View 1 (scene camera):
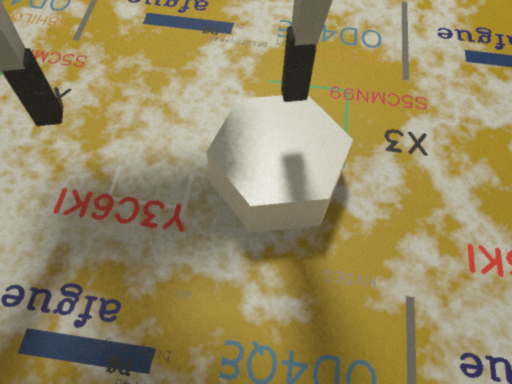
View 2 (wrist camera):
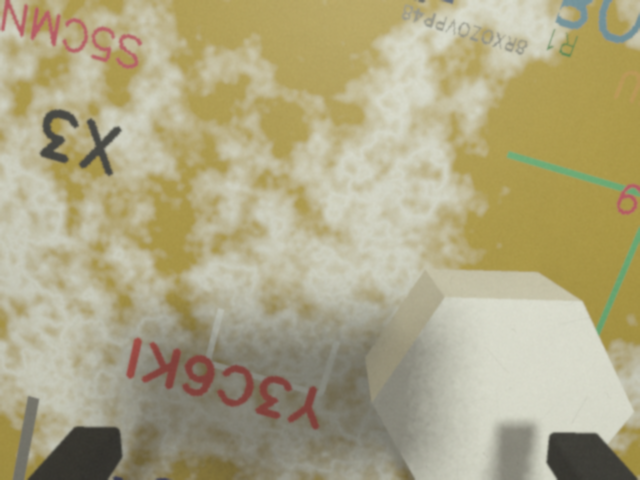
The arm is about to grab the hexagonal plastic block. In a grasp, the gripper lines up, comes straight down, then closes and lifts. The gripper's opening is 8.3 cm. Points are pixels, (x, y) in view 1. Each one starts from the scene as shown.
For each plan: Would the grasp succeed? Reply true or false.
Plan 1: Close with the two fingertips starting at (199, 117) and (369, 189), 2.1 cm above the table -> true
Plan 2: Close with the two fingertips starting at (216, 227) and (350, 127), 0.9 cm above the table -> true
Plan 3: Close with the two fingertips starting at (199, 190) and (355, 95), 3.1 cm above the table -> false
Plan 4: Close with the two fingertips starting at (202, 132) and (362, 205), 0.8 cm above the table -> true
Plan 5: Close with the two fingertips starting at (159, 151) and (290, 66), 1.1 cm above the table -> false
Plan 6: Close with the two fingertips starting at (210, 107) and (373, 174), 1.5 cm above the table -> true
